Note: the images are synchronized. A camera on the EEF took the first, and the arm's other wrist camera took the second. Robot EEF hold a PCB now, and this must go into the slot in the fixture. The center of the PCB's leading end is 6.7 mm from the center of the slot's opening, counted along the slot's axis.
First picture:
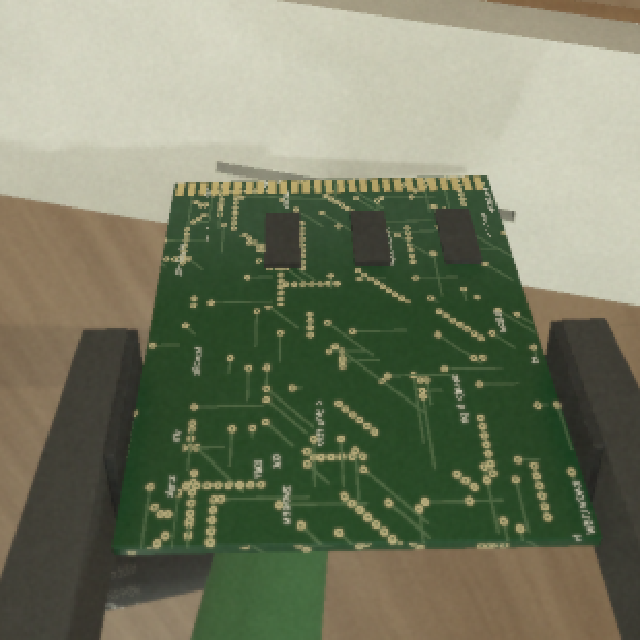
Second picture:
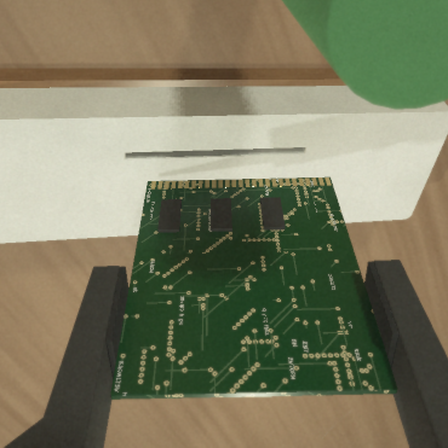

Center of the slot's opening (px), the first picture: [362, 192]
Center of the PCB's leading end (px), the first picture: [331, 181]
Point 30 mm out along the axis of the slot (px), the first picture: [348, 297]
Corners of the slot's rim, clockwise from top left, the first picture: [217, 162], [515, 212], [512, 222], [216, 172]
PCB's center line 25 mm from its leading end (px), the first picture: [338, 285]
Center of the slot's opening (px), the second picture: [218, 153]
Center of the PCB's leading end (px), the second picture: [238, 180]
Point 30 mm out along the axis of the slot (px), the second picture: [236, 230]
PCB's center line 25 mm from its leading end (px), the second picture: [243, 241]
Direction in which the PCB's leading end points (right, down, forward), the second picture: [-0.01, -0.47, 0.88]
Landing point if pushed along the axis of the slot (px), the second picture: [234, 165]
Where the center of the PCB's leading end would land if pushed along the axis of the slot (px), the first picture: [334, 162]
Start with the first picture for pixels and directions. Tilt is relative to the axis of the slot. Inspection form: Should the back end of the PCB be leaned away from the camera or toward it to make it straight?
The back end should be leaned 5° toward the camera.
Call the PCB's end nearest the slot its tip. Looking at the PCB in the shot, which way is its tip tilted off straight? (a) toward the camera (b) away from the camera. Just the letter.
a
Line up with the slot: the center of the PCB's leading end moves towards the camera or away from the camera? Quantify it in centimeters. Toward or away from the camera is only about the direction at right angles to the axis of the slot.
0.5 cm away
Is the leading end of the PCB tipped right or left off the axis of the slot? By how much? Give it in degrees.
9 deg left
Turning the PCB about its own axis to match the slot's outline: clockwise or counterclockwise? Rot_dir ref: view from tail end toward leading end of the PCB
Clockwise
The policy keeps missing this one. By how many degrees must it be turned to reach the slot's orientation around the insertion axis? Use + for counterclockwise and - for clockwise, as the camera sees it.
-7°
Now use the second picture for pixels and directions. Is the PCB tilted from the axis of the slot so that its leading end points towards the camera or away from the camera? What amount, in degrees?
8 deg away
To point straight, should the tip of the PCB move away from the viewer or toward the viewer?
toward
